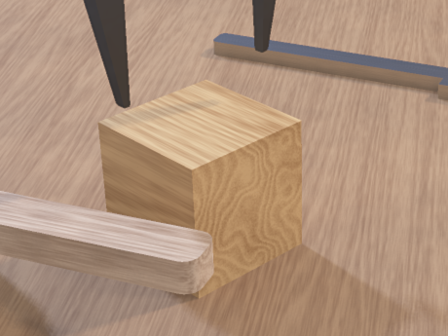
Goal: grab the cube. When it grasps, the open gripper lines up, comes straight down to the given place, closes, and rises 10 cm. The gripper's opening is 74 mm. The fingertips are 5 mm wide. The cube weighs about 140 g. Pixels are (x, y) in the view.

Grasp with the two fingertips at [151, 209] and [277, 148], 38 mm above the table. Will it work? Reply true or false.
true
